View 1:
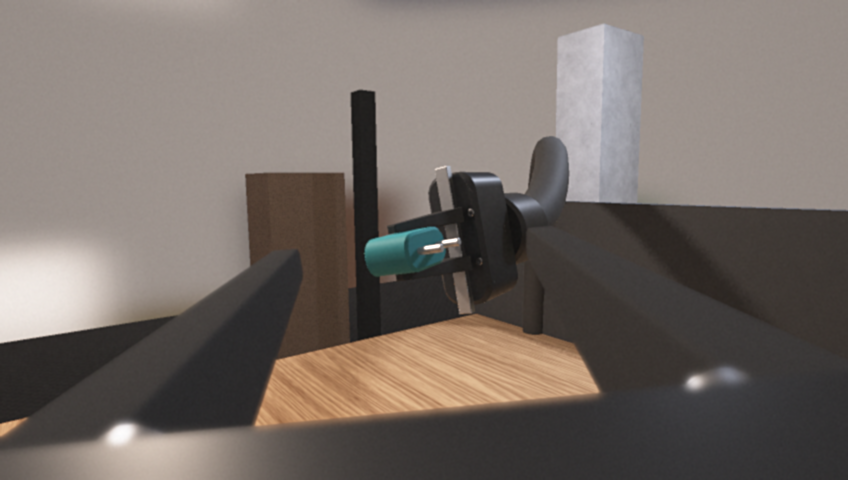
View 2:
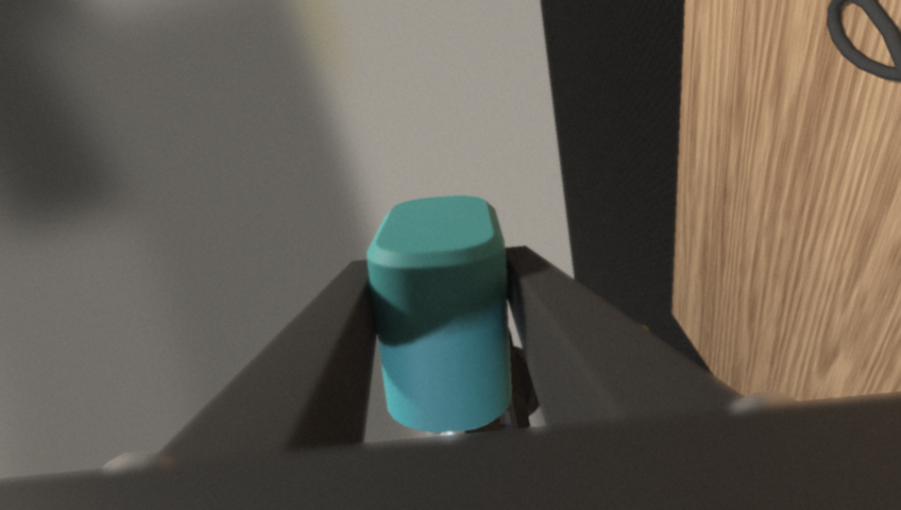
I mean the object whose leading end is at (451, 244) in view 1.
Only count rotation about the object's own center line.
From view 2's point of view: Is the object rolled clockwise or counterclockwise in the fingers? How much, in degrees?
3° clockwise

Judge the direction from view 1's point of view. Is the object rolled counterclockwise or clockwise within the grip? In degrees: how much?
3° counterclockwise

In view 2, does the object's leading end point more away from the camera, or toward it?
Away
